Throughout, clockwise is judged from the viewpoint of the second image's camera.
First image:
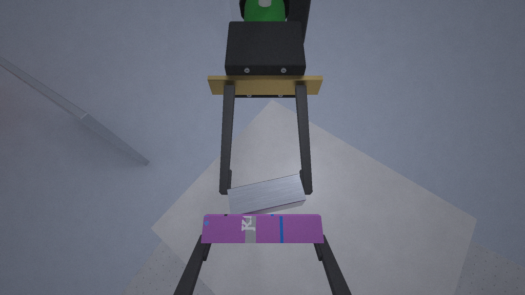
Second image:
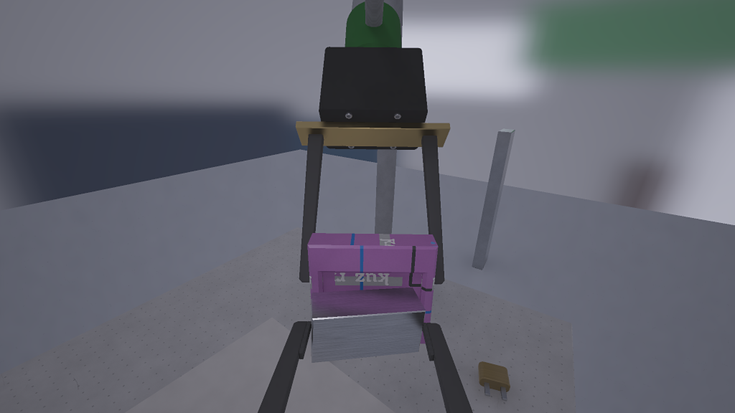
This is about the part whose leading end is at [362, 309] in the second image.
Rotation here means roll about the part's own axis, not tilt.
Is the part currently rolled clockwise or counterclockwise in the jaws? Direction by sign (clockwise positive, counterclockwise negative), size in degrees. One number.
4
